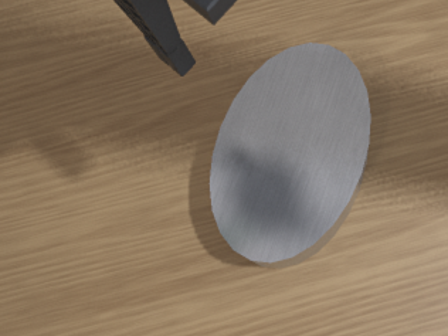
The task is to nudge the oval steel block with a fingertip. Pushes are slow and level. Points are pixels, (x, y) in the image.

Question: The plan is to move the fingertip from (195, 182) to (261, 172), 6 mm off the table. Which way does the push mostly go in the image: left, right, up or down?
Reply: right

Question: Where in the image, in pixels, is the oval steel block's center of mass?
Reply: (294, 160)

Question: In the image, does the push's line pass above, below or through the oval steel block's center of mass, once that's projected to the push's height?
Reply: Through it

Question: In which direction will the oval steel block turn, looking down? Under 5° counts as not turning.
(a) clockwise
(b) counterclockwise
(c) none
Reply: c
